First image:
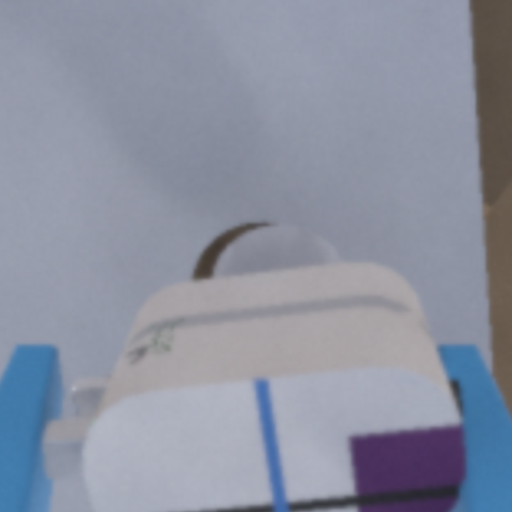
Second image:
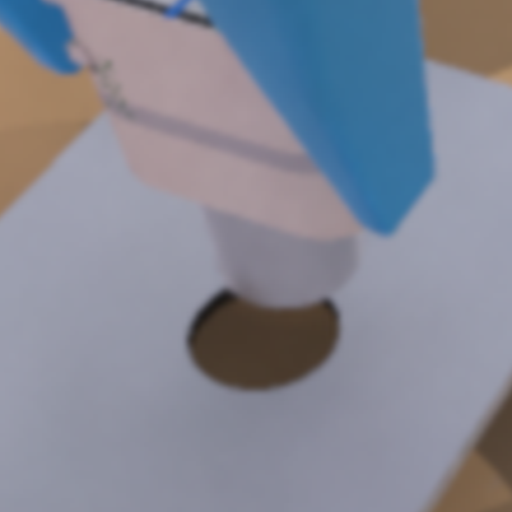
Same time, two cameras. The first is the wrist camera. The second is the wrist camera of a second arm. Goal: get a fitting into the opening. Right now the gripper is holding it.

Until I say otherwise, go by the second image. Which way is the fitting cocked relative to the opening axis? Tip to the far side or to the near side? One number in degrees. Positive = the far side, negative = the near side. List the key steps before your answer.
If it were straight, the fitting would be seen about 44° from end-on
It's seen about 45° from end-on
Its rear end leans 45 - 44 = 1° to the far side, so its tip points to the near side
Answer: -1

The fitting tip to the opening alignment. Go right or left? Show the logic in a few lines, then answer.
Tip at [292, 256], opening at [264, 331]
Gap along the axis ≈ 11.3 mm
Pushed straight in, it lands at [303, 315]
Its miss has a component of 41.3 px right
Scale that way ≈ 7.74 px/mm
Offset = 41.3 / 7.74 = 5.3 mm
Answer: Left

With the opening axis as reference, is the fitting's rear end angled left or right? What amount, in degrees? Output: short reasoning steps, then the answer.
Tip at [292, 256]
20 mm back along its center line: [265, 140]
If it were straight, that would be at [271, 140]
The difference has a component of 6.0 px left
At about 8.52 px/mm, that's 6.0 / 8.52 = 0.7 mm
Its rear end leans asin(0.7 / 20) = 2° that way, so its tip points right
Answer: Left, 2°
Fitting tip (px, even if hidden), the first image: [280, 287]
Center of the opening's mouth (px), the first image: [260, 287]
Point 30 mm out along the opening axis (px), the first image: [263, 383]
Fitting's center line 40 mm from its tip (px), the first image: [274, 438]
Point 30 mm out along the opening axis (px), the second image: [229, 165]
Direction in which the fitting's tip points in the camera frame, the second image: [0.04, 0.68, 0.73]
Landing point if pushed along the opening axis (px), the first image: [278, 255]
